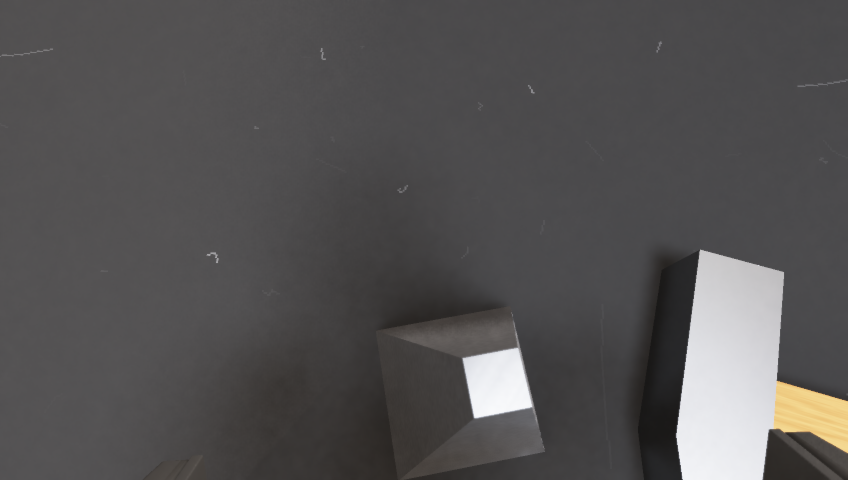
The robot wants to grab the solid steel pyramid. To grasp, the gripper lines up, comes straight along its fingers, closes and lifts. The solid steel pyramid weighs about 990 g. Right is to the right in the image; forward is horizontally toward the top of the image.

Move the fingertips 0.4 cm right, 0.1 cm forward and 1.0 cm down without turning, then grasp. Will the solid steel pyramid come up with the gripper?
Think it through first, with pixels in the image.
Open fingertips: (252, 464) and (749, 442)
Their height above the table: 8.8 cm
Way in: clear.
The fingers overlap it by 0.1 cm from their tips.
They meet a corner or a slope.
That's too steep for friction to hold.
Answer: No
